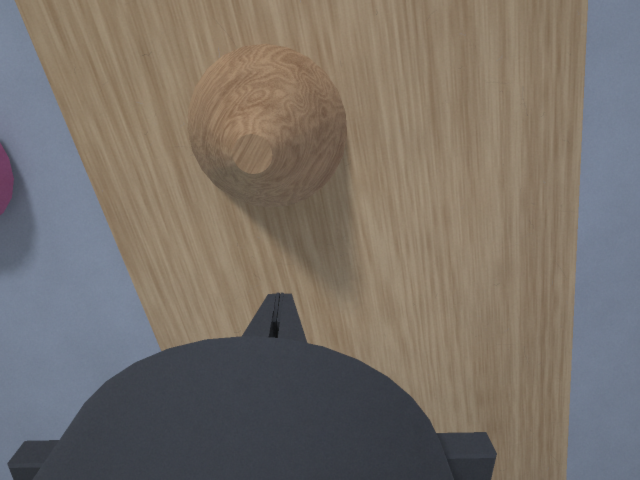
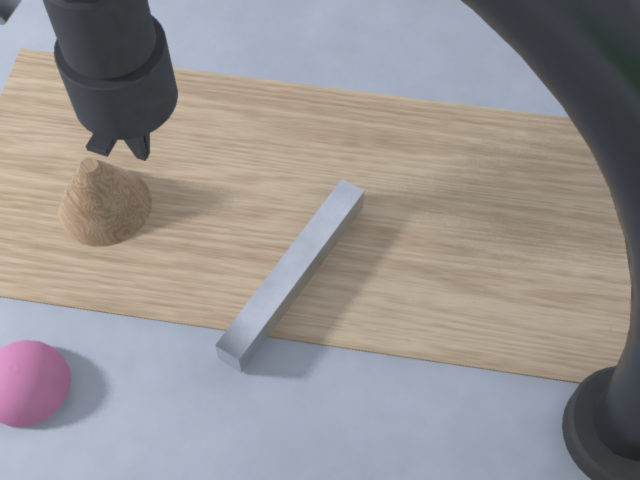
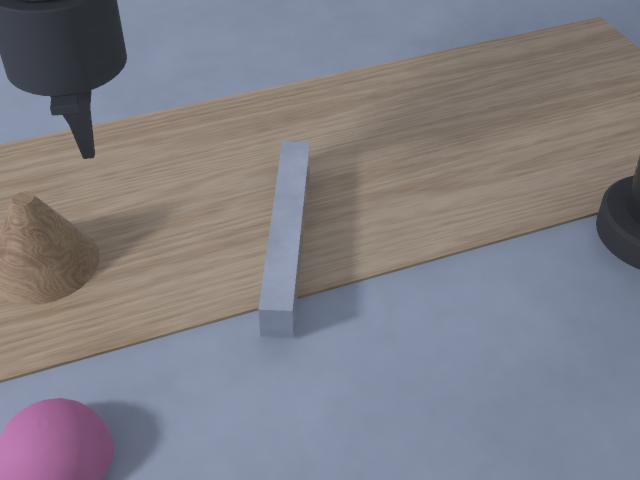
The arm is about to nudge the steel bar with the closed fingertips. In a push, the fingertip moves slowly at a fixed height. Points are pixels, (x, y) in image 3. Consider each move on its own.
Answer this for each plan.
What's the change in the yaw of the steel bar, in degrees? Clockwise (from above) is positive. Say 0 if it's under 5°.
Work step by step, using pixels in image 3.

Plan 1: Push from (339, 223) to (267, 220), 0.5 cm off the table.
Center of mass: (287, 230)
Looking along the push, its line passes 1.9 cm right of the center of mass.
Pushing on the right turns it counterclockwise.
Answer: -22

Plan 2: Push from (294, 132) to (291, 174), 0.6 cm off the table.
Center of mass: (287, 230)
The line of the push goes through the center of mass.
That leaves almost no lever to turn it.
Answer: 0

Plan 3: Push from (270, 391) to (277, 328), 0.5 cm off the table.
Center of mass: (287, 230)
The line of the push goes through the center of mass.
That leaves almost no lever to turn it.
Answer: 0

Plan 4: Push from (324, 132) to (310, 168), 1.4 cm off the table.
Center of mass: (287, 230)
The line of the push goes through the center of mass.
That leaves almost no lever to turn it.
Answer: 0

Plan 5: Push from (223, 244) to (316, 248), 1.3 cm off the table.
Center of mass: (287, 230)
Looking along the push, its line passes 1.6 cm right of the center of mass.
Pushing on the right turns it counterclockwise.
Answer: -25

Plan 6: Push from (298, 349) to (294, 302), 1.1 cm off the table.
Center of mass: (287, 230)
The line of the push goes through the center of mass.
That leaves almost no lever to turn it.
Answer: 0
